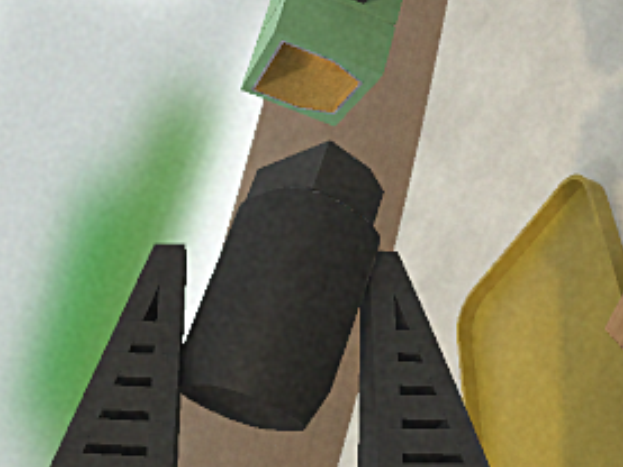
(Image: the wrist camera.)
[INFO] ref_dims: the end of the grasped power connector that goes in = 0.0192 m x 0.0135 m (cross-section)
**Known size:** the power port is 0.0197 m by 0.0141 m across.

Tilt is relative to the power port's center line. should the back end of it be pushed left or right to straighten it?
right
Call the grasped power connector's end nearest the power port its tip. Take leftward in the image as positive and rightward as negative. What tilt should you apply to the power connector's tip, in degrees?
3°
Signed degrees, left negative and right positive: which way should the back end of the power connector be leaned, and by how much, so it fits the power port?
+3°
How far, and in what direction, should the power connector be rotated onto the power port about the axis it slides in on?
18 degrees counterclockwise
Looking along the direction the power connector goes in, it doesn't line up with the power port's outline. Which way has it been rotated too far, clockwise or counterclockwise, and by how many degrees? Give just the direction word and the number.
clockwise 18
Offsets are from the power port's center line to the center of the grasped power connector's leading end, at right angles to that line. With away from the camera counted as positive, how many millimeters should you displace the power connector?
4.5 mm
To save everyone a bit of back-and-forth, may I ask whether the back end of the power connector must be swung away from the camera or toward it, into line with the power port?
Away
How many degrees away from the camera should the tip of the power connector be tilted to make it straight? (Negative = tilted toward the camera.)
-5°
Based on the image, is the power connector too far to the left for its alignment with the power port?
No
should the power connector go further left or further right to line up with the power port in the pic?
further left
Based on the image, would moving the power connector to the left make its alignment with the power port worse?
No
